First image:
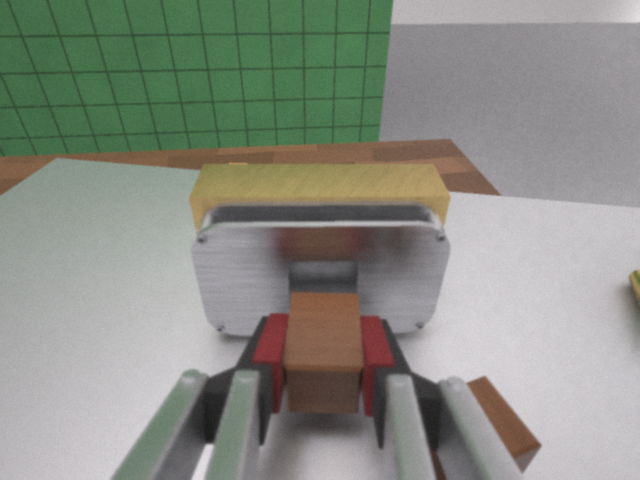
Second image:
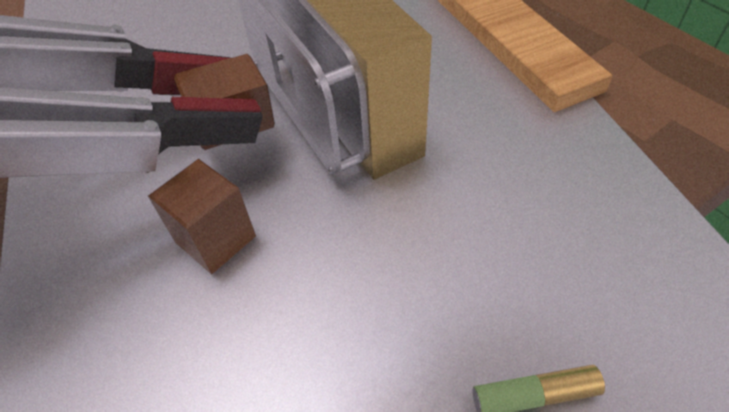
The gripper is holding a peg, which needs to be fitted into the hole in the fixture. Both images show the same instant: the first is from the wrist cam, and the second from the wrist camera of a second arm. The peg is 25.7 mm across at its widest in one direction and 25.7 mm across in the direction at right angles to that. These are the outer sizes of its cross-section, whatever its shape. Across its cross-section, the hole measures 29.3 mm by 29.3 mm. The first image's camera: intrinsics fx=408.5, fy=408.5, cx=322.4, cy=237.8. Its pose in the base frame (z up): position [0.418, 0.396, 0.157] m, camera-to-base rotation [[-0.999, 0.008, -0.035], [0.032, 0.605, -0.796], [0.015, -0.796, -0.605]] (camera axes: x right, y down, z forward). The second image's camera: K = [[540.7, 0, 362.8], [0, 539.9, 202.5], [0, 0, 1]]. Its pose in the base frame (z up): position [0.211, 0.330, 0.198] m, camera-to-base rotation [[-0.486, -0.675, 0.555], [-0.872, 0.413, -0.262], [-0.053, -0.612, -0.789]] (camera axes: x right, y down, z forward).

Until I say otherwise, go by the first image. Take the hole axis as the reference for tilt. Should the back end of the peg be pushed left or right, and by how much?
Right, 3°
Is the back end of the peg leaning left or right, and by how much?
Left, 3°
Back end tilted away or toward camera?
toward
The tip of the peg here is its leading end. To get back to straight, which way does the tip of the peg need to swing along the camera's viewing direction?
Toward the camera
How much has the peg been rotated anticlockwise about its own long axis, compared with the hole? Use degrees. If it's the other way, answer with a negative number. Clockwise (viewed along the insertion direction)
0
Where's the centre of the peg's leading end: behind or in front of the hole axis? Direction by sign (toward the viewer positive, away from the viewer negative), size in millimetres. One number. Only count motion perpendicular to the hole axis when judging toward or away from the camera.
-4.0
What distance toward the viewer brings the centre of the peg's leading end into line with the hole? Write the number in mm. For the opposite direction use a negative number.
4.0
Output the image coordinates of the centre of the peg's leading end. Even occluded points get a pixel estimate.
(324, 314)
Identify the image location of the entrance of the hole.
(323, 287)
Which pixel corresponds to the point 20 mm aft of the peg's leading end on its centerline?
(323, 353)
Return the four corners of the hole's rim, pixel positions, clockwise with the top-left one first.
(287, 261), (360, 261), (355, 311), (289, 312)
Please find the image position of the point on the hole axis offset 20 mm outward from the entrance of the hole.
(325, 324)
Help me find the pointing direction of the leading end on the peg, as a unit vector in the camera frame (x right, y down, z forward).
[0.02, -0.57, 0.82]
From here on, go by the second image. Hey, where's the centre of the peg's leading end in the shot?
(263, 90)
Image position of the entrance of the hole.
(283, 74)
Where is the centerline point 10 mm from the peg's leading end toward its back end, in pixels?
(242, 96)
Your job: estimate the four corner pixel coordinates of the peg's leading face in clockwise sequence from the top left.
(250, 56), (267, 84), (275, 123), (259, 94)
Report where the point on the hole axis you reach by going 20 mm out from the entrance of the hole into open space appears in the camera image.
(243, 89)
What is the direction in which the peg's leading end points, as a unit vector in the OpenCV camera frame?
[0.90, -0.35, 0.26]
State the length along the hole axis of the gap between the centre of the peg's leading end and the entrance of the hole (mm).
11.3
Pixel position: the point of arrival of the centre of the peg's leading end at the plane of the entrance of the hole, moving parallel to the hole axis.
(284, 81)
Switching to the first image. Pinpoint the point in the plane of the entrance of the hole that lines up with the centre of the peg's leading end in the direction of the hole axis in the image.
(323, 294)
